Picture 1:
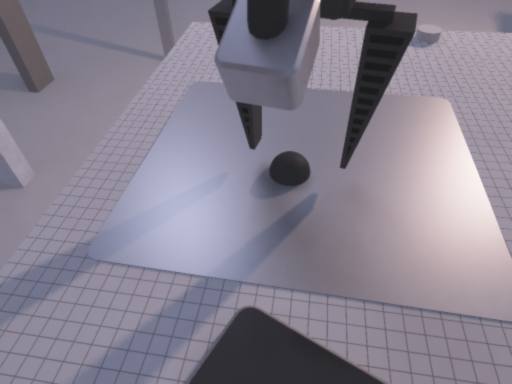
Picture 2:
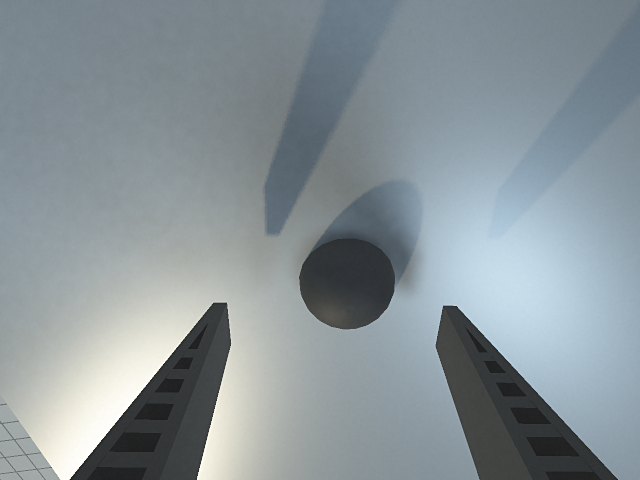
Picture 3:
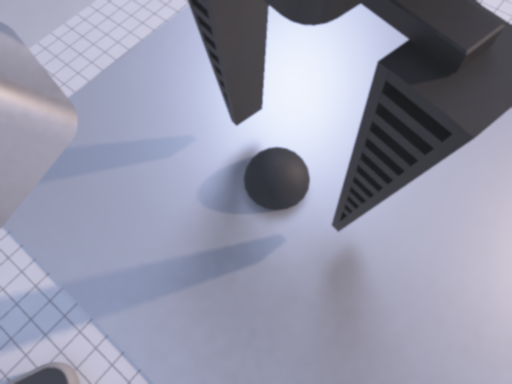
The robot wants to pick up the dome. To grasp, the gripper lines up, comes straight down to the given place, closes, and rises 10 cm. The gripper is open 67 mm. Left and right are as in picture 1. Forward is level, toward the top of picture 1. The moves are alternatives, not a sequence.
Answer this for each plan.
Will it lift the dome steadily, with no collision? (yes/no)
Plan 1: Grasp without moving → no
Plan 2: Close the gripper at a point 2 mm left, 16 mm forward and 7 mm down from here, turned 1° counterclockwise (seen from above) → no
